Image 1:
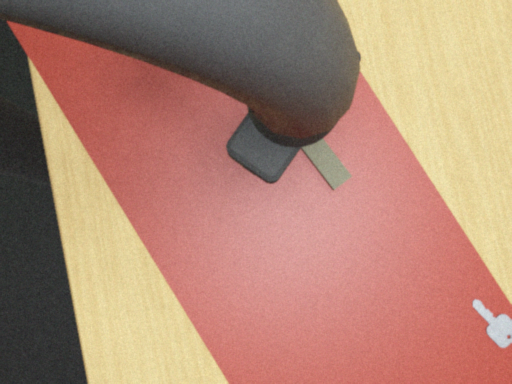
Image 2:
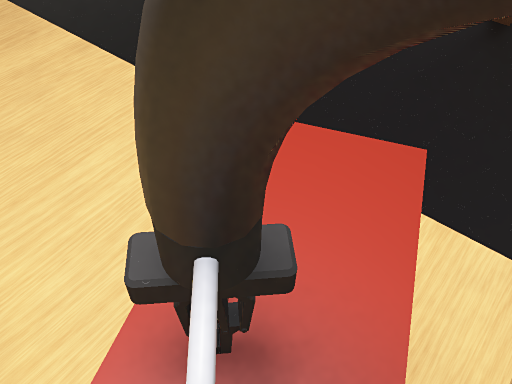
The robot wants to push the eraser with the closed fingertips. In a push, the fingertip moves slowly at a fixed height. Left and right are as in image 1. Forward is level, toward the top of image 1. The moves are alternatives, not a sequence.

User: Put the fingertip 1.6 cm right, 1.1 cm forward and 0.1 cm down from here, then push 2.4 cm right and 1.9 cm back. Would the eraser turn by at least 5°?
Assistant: Yes

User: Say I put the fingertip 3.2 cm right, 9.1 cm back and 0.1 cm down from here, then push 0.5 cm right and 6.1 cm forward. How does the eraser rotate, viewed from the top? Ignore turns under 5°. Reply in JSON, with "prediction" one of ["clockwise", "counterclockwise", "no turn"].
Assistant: {"prediction": "counterclockwise"}

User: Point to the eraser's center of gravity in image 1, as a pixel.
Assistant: [325, 161]
